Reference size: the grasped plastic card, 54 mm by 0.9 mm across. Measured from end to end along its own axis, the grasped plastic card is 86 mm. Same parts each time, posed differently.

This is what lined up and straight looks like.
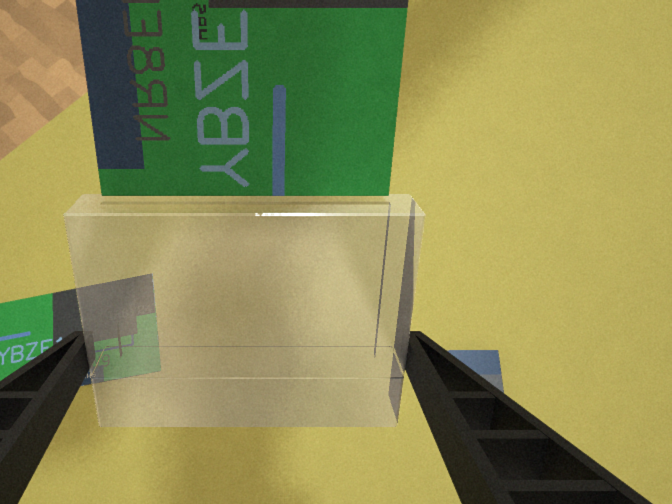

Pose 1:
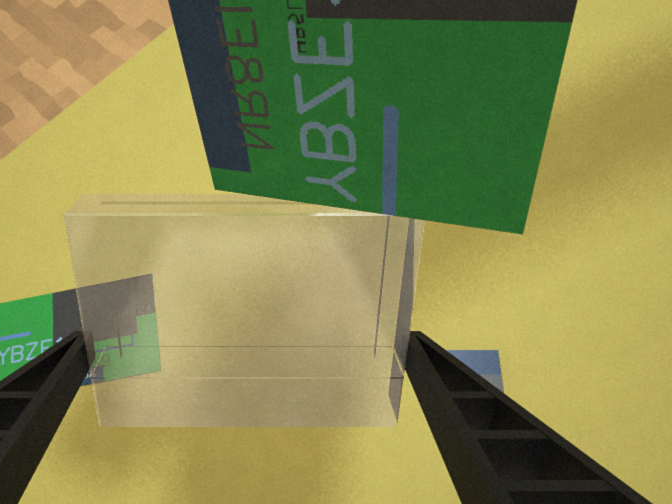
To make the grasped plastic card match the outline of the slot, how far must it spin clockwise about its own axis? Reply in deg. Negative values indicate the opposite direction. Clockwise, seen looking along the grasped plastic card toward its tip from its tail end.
-25

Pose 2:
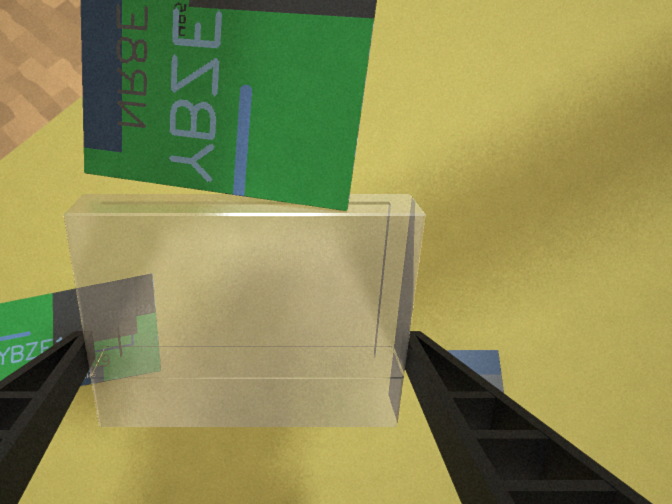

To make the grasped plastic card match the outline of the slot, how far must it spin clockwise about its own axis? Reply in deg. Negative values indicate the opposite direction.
-17
